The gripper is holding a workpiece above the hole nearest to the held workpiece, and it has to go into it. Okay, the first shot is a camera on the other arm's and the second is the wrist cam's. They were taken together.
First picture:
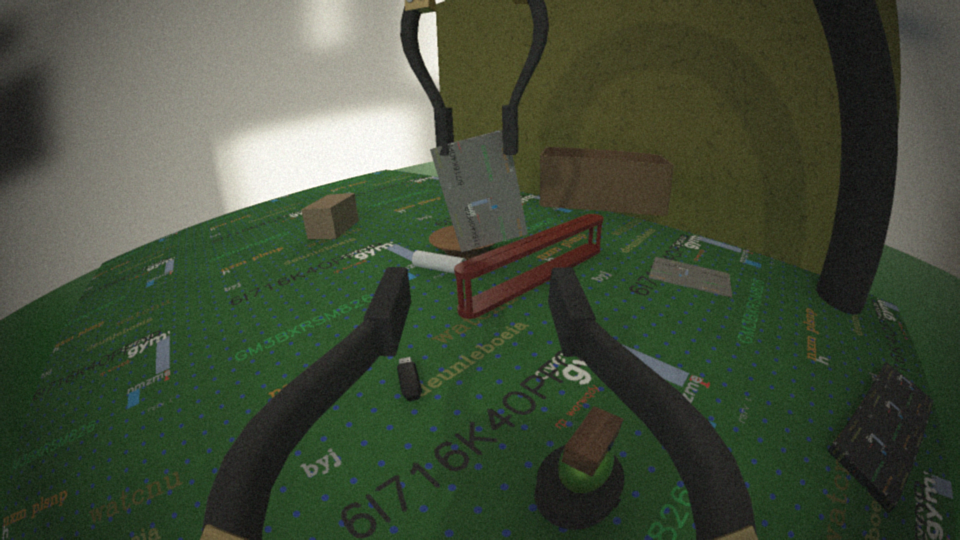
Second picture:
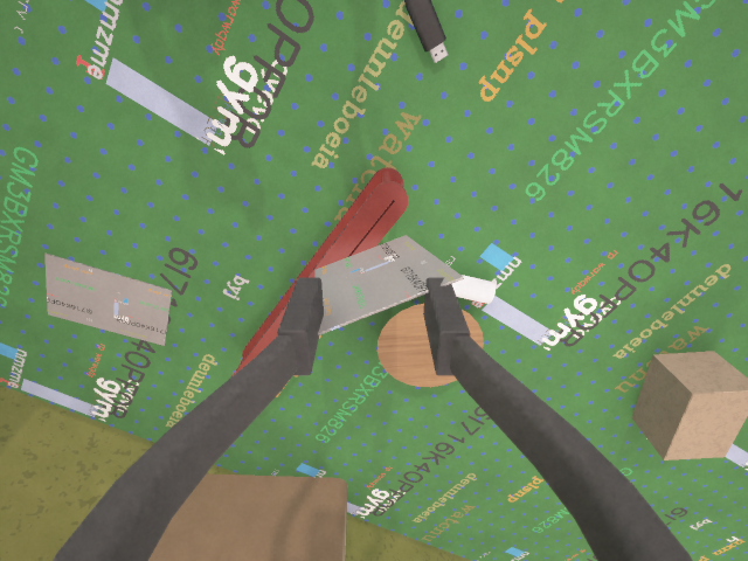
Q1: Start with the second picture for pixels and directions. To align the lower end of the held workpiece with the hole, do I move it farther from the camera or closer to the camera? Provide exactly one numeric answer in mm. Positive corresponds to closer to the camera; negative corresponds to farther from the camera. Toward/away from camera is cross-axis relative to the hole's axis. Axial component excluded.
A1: 5.5
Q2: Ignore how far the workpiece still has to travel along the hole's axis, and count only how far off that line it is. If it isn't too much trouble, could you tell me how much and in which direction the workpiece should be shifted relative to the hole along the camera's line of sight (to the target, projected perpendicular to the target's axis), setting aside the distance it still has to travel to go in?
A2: 5.5 mm toward the camera
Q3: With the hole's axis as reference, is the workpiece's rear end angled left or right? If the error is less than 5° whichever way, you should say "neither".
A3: Right
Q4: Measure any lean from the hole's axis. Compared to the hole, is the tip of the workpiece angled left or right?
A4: Left.
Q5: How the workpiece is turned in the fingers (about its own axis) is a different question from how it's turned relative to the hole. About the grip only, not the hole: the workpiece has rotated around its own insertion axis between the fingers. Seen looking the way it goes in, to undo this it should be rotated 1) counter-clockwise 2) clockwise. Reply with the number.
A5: 2
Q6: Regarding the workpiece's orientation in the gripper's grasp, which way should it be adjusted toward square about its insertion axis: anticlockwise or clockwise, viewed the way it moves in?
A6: Clockwise
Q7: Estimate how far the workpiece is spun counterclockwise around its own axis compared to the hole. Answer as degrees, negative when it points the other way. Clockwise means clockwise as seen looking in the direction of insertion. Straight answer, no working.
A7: -34
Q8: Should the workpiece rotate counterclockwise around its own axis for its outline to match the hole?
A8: Yes
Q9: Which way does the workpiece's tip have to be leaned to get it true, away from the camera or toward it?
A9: Toward
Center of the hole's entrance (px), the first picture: [491, 256]
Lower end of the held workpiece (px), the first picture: [494, 243]
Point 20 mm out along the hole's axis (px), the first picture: [490, 232]
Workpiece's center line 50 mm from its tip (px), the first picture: [480, 185]
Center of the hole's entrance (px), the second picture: [364, 237]
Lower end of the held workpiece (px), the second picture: [360, 252]
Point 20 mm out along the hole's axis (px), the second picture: [363, 251]
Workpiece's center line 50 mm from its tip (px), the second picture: [374, 277]
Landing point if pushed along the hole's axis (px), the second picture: [361, 246]
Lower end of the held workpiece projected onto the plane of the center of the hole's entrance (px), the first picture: [494, 253]
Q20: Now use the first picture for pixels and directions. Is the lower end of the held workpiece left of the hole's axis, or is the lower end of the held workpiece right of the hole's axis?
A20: Right
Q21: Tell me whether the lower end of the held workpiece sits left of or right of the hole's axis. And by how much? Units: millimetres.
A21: Right, 2.7 mm
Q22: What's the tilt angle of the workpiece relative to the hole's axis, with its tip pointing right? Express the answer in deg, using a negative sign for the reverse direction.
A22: 11
